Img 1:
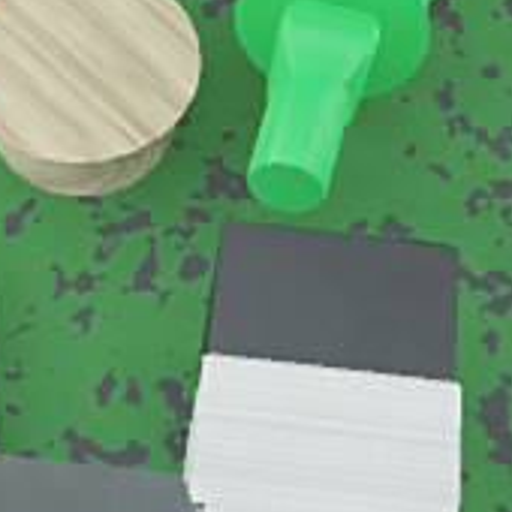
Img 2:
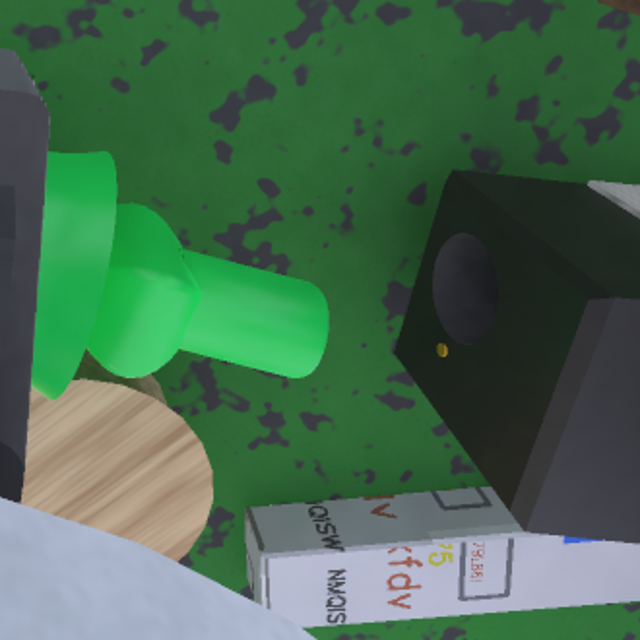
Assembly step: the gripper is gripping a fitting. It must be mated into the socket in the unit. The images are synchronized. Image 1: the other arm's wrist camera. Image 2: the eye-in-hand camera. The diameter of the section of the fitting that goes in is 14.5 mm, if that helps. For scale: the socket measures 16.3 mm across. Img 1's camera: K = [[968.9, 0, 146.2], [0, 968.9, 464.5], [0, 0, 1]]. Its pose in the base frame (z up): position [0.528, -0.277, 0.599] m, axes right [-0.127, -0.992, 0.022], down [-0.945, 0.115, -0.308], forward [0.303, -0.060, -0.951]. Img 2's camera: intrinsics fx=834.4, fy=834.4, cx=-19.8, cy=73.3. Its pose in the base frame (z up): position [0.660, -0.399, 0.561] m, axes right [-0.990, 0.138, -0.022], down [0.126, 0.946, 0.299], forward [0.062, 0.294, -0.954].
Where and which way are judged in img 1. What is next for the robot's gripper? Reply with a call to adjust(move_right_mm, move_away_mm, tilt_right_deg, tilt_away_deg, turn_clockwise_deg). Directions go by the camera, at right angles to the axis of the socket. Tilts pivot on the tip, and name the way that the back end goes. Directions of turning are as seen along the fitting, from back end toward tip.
adjust(10.0, 1.3, -9, -2, 0)
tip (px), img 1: (285, 188)
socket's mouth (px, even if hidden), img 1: (335, 302)
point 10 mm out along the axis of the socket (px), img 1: (338, 251)
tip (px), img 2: (304, 330)
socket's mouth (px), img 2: (463, 288)
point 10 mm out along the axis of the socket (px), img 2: (397, 280)
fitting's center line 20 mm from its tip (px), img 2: (180, 298)
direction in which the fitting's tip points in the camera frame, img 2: [0.96, 0.26, 0.05]
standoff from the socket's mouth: 22 mm
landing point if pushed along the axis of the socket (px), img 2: (444, 345)
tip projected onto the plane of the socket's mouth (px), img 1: (276, 295)
